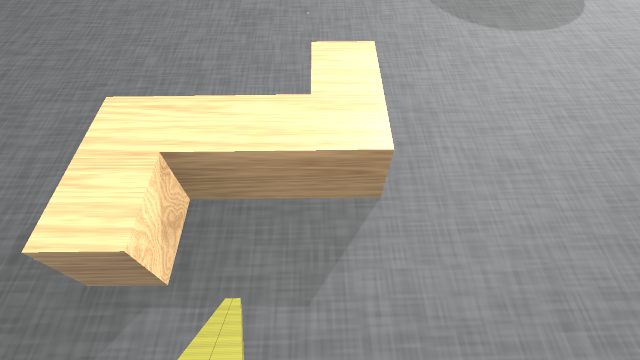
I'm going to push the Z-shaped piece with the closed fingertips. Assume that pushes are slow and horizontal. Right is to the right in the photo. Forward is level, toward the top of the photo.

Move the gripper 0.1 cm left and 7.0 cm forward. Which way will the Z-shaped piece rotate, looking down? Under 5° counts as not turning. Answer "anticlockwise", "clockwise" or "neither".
neither

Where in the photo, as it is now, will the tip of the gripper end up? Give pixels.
(255, 149)

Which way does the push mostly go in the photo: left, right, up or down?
up

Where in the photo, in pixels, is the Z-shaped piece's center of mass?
(248, 148)
